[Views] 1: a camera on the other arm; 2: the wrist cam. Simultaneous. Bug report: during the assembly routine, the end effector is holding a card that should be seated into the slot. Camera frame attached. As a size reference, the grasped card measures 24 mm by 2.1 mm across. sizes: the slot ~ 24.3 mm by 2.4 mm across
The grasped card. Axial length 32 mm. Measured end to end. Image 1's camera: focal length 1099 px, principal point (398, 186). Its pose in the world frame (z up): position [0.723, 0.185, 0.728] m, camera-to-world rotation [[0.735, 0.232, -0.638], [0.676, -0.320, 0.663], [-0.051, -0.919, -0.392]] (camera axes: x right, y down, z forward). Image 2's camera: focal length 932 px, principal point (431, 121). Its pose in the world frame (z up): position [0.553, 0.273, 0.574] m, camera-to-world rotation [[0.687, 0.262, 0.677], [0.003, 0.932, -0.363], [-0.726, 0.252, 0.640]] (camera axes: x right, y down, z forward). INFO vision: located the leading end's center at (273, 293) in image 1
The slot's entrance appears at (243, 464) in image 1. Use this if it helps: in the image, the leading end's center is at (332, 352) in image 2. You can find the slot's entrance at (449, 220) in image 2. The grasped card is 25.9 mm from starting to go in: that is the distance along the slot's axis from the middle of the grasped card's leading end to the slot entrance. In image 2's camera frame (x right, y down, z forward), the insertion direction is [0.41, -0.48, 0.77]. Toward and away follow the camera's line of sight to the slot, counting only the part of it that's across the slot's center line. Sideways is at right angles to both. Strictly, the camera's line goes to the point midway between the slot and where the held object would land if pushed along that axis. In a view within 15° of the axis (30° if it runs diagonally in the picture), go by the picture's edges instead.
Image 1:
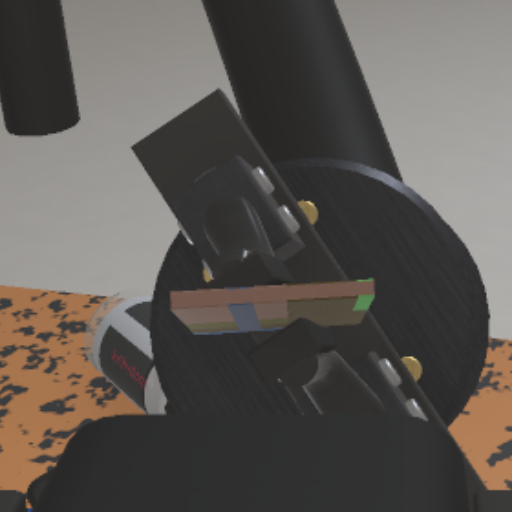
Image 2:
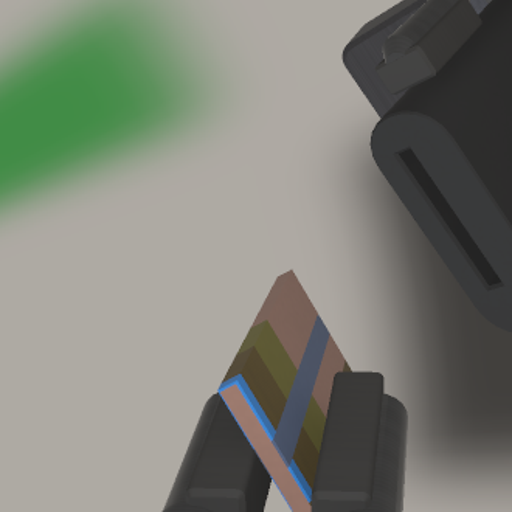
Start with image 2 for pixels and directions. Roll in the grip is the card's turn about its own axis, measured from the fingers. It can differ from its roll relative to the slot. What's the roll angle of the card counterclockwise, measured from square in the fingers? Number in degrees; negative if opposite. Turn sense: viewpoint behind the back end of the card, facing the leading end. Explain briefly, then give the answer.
Across its leading end, its midline runs from (325, 356) to (339, 348)
Square in the fingers, that would run from (324, 352) to (340, 352)
So it's rolled about 30° counterclockwise
Answer: 30
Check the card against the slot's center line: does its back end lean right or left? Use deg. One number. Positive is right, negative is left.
9
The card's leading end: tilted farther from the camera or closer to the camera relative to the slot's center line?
farther
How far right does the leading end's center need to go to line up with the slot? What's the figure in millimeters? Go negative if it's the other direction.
2.6
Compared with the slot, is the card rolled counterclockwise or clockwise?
clockwise
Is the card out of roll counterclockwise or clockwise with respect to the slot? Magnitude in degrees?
clockwise, 3°
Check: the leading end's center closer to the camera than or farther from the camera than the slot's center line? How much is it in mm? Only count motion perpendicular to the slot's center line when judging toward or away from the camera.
farther, 6.0 mm
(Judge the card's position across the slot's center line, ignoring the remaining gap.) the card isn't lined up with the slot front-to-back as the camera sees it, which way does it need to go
forward, toward the camera
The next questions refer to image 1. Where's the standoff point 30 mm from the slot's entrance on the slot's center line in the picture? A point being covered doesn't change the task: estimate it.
(275, 328)
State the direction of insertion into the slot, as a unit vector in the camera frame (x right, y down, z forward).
[0.00, 0.32, -0.95]
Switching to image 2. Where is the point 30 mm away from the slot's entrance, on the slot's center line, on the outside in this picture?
(350, 363)
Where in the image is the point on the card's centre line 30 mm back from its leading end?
(295, 481)
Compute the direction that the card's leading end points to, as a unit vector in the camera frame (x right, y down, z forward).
[0.01, -0.16, 0.99]
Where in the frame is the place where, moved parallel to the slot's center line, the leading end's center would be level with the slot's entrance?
(418, 234)
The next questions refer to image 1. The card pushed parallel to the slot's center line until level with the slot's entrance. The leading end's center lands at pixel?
(244, 405)
